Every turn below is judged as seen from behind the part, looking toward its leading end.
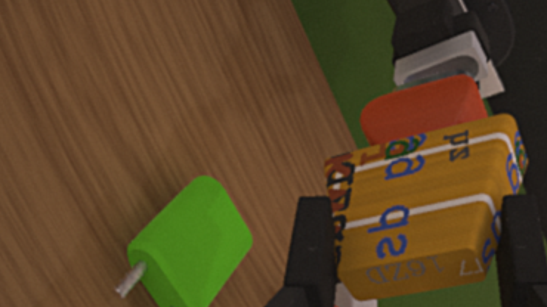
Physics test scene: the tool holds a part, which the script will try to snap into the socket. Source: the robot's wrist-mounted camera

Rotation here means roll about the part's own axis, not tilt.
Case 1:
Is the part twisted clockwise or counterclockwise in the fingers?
counterclockwise
